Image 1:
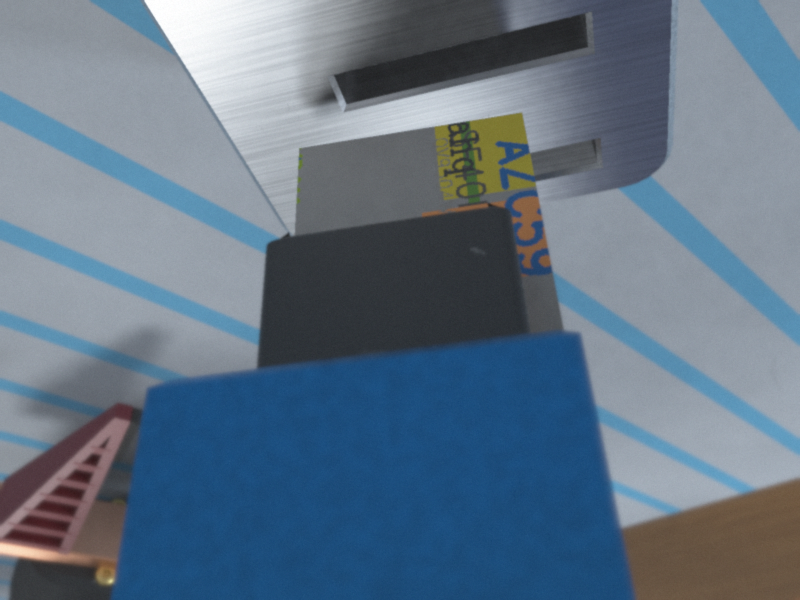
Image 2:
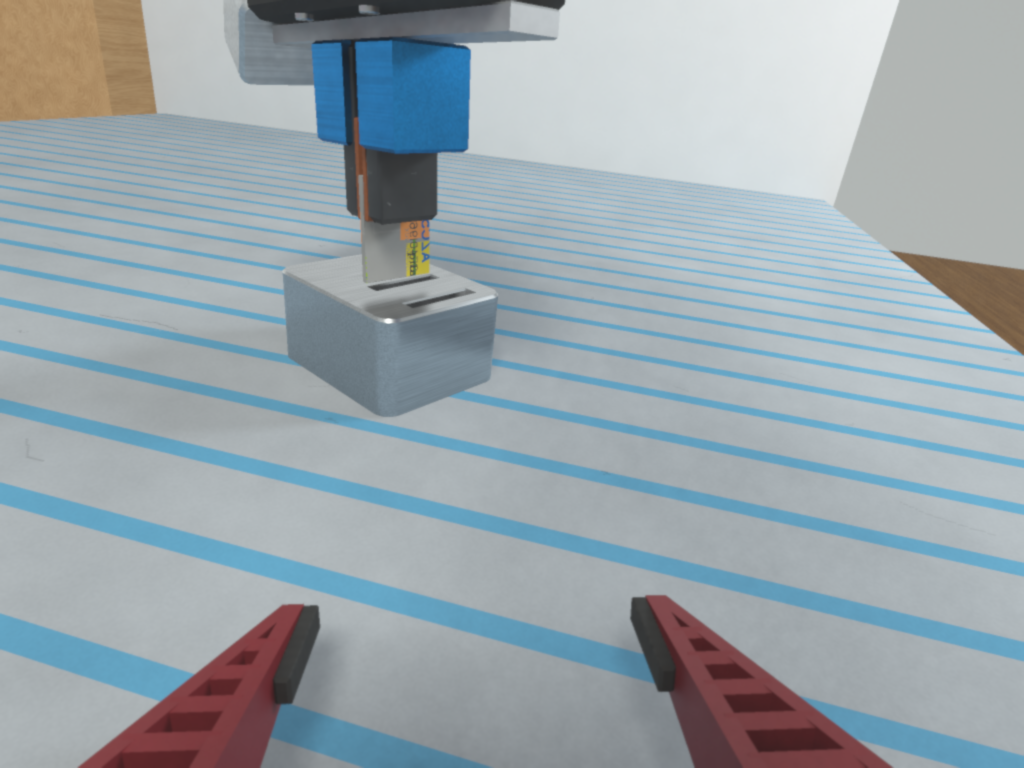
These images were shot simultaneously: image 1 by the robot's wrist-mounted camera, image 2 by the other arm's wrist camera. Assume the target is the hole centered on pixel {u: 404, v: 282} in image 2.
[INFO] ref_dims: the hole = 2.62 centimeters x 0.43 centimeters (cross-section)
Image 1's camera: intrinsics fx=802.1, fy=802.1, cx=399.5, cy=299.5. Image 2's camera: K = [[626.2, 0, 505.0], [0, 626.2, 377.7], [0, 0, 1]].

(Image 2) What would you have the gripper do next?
Tilt the held part's back end 2° right and 3° towards the camera, pivoting on its leading end. Twist it 5° counterclockwise, as seen from its back end. Shift the held part 2.4 mm right and 7.7 mm away from the camera. Then slide it straight in.
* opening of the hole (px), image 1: (460, 64)
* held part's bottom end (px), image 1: (410, 136)
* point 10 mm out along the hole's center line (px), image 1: (470, 134)
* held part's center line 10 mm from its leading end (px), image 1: (414, 205)
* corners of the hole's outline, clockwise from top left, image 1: (333, 78), (586, 17), (589, 50), (346, 108)
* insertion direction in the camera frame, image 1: [-0.05, -0.84, 0.54]
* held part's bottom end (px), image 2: (397, 277)
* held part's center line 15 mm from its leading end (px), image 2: (396, 230)
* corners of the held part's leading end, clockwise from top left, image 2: (362, 282), (425, 271), (429, 273), (366, 283)
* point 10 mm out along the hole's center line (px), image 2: (405, 253)
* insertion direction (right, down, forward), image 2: [-0.09, 0.89, 0.44]
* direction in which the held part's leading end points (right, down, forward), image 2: [-0.05, 0.91, 0.41]
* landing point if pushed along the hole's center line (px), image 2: (397, 289)
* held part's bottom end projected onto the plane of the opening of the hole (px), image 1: (408, 110)
